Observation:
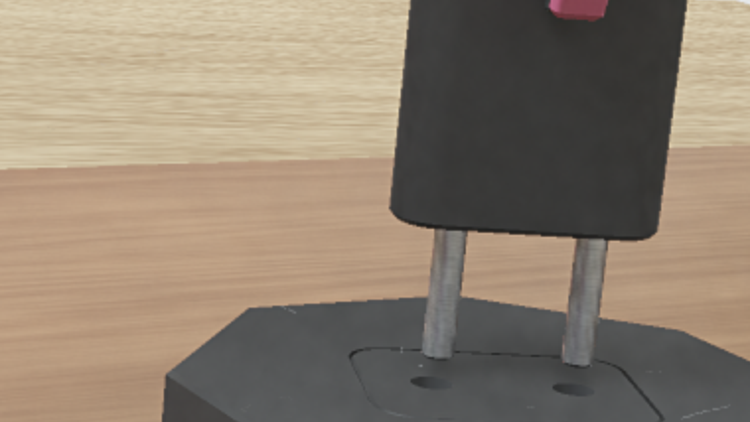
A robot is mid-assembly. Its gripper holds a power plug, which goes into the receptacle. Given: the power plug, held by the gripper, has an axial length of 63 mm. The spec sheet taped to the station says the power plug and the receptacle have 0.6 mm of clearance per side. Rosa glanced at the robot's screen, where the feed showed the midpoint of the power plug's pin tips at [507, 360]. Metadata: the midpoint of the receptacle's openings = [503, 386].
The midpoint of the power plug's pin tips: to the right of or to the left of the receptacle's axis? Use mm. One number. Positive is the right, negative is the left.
0

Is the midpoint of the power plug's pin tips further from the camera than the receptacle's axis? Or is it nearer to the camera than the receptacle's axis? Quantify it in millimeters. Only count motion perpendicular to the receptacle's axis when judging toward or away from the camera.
Further, 6 mm

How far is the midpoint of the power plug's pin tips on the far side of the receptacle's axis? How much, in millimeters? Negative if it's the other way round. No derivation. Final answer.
6

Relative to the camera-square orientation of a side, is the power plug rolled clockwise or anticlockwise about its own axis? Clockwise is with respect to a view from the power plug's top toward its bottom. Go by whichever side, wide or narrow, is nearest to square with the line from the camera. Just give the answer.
Anticlockwise

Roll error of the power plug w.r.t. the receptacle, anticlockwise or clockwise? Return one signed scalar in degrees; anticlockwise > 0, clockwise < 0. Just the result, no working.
-1
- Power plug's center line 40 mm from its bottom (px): [541, 64]
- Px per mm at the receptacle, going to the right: 7.7
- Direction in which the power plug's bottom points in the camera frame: [-0.10, 0.96, 0.24]
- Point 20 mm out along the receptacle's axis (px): [520, 238]
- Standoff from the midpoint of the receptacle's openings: 2 mm
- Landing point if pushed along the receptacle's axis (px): [506, 372]
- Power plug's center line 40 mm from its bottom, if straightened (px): [541, 64]
